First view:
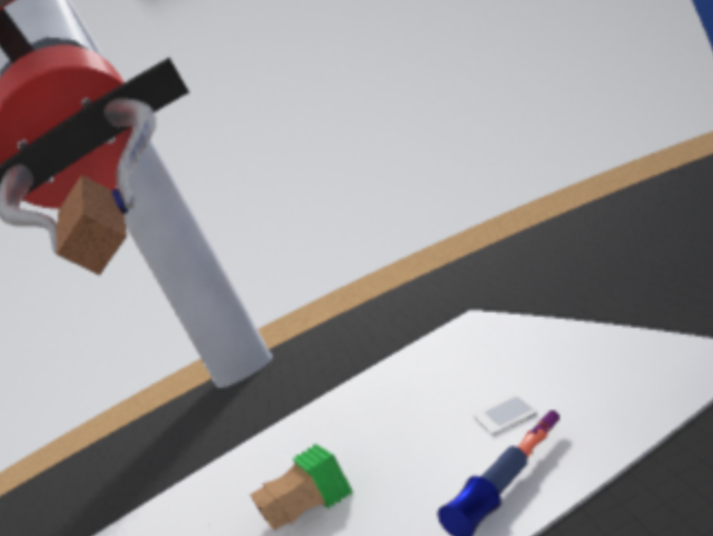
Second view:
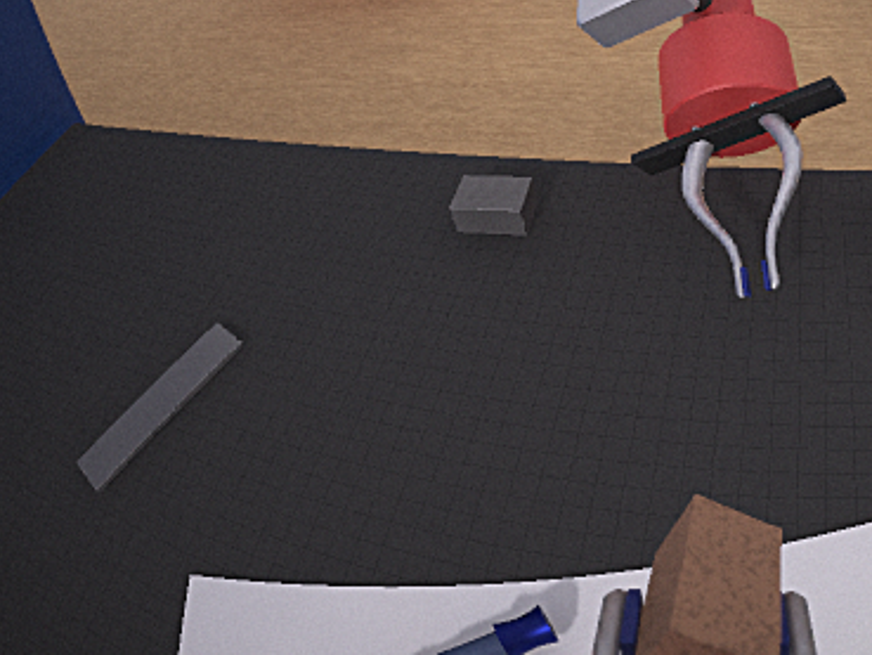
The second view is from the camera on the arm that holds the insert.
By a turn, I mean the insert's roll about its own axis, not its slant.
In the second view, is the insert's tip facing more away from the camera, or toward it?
away
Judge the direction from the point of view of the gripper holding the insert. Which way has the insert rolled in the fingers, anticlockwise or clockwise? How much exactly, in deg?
25.7 degrees clockwise
